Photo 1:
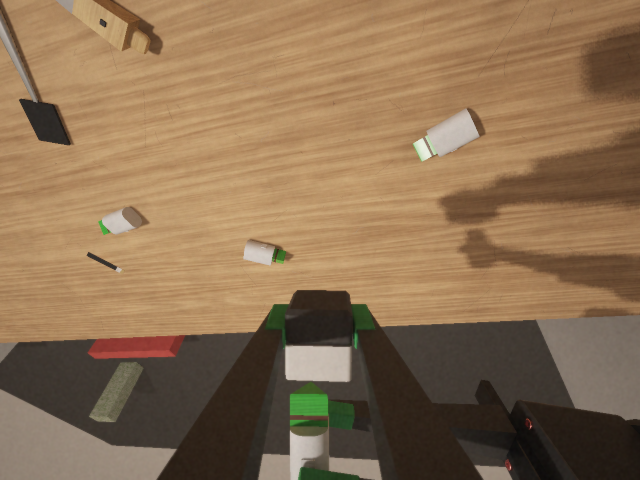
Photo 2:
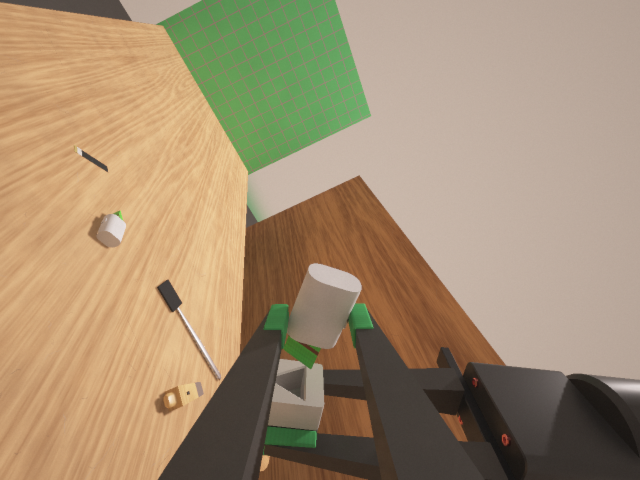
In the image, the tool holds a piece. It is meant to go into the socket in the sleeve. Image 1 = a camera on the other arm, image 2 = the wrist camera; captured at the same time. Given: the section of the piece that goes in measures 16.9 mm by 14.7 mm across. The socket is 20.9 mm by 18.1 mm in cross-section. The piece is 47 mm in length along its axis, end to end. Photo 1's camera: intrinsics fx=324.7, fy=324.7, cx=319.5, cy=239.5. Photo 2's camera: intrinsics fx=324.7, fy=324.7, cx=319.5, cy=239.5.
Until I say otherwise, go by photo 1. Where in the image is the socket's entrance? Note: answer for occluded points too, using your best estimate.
(320,361)
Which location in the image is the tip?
(309,389)
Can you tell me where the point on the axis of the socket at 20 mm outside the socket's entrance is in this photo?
(319,401)
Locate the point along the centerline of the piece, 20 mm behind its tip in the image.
(310,433)
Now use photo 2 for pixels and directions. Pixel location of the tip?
(301,354)
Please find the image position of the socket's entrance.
(292,380)
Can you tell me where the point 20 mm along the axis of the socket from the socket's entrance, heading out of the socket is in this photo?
(298,348)
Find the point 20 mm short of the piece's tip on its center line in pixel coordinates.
(315,323)
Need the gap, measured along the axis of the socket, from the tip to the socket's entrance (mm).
12.4 mm
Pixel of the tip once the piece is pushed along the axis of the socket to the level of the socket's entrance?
(297,374)
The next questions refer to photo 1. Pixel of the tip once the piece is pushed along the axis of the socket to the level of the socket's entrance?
(309,364)
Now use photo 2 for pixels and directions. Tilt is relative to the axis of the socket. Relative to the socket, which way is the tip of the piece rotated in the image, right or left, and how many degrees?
Left, 9.5 degrees
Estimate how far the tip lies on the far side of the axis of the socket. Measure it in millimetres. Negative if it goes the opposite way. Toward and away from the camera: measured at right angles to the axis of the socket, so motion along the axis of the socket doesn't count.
4.9
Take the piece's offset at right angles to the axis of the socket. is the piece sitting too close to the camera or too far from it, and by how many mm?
too far from the camera, 4.9 mm
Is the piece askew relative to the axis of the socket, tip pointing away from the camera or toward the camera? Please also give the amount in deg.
away, 0.4 degrees
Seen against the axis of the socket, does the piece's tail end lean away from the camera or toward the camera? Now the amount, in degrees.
toward, 0.4 degrees
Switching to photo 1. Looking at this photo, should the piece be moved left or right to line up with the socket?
It should be moved right.
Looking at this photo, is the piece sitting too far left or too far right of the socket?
It's sitting too far left.
